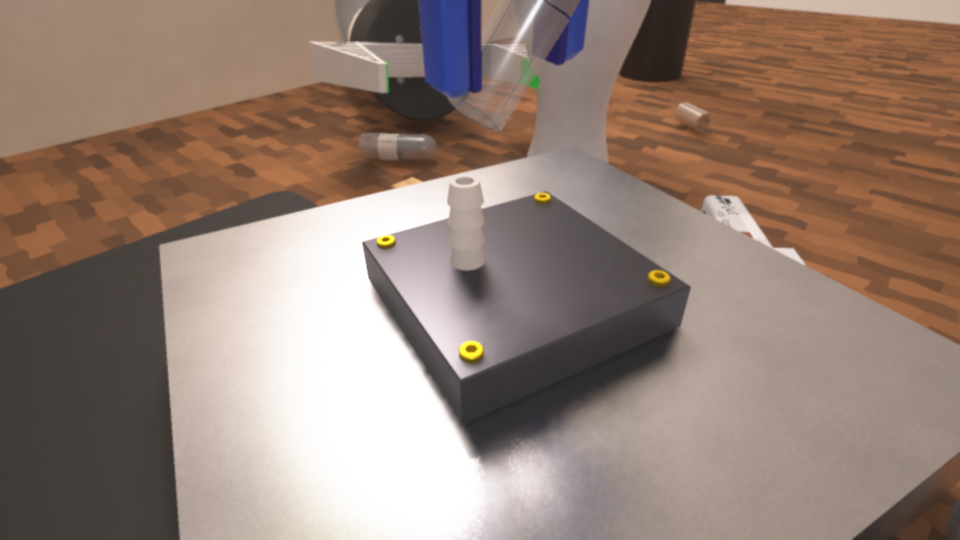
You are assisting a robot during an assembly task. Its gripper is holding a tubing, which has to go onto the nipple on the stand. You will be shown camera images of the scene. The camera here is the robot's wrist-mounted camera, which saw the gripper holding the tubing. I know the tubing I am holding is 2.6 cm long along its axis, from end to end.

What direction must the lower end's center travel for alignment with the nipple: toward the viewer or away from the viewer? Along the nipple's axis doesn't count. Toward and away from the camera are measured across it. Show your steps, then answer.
Lower end at (473, 113), nipple at (464, 181)
Gap along the axis ≈ 17.2 mm
Pushed straight on, it lands at (475, 186)
Its miss has a component of 5.6 px toward the viewer
Scale that way ≈ 1.8 px/mm
Offset = 5.6 / 1.8 = 3.1 mm
Answer: away

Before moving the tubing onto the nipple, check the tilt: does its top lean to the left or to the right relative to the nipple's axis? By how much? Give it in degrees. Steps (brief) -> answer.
Lower end at (473, 113)
20 mm back along its center line: (525, 26)
If it were straight, that would be at (471, 11)
The difference has a component of 53.9 px to the right
At about 5.05 px/mm, that's 53.9 / 5.05 = 10.7 mm
Its top leans asin(10.7 / 20) = 32° that way, so its lower end points to the left
Answer: 32 degrees right

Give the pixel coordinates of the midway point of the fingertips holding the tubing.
(508, 72)

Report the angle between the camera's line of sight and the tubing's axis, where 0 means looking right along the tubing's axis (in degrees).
79

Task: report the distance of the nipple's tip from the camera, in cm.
12.7 cm

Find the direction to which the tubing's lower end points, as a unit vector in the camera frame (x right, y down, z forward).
[-0.52, 0.74, 0.42]

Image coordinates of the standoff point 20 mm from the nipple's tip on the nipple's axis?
(461, 96)
